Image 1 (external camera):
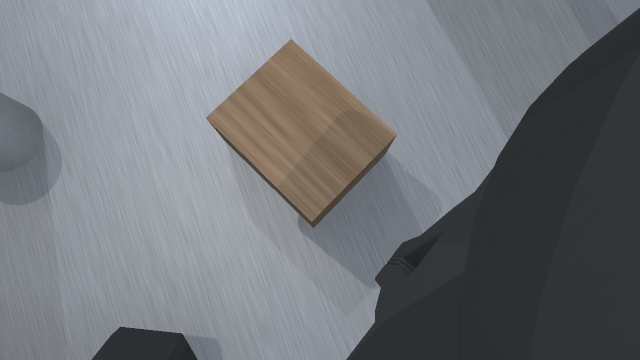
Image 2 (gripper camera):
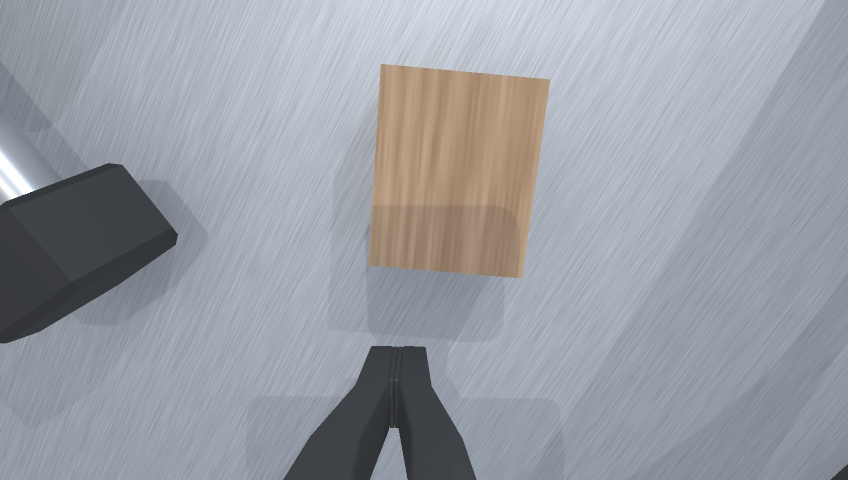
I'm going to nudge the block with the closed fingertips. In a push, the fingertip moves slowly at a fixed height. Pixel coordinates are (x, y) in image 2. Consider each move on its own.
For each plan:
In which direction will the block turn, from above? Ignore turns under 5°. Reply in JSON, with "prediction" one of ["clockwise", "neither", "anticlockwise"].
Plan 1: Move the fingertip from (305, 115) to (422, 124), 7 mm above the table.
{"prediction": "clockwise"}
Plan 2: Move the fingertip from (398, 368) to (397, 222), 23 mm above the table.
{"prediction": "clockwise"}
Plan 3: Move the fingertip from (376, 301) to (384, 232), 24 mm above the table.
{"prediction": "clockwise"}
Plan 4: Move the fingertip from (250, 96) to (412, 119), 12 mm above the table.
{"prediction": "clockwise"}
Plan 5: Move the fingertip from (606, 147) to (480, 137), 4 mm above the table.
{"prediction": "anticlockwise"}
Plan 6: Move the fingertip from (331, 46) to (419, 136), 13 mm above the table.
{"prediction": "clockwise"}
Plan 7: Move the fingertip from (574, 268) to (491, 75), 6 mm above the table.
{"prediction": "anticlockwise"}
